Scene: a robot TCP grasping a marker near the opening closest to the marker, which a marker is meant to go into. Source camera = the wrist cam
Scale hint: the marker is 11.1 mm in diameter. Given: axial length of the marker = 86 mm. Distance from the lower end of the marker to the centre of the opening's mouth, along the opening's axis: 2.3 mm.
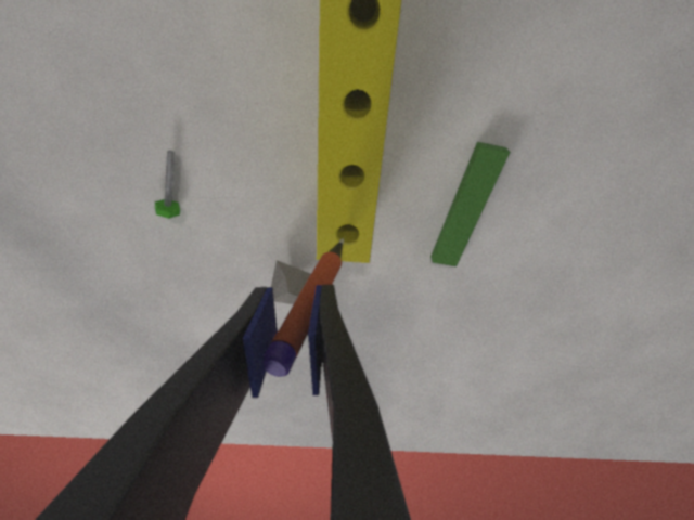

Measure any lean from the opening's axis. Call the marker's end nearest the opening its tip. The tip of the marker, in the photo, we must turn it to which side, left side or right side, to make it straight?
left
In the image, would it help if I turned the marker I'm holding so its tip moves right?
No
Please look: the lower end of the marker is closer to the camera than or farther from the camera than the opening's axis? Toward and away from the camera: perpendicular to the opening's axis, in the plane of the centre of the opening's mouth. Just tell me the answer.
farther
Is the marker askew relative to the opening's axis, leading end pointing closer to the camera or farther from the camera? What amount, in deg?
1 degree closer
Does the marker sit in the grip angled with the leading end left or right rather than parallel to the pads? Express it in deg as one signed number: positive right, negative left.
17
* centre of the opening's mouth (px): [348, 234]
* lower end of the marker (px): [342, 239]
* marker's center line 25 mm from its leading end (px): [328, 266]
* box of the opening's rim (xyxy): [337, 225, 359, 243]
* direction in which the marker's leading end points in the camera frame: [0.27, -0.57, 0.77]
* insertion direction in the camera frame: [0.03, -0.60, 0.80]
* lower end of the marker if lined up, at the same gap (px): [348, 236]
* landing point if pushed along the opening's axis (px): [343, 237]
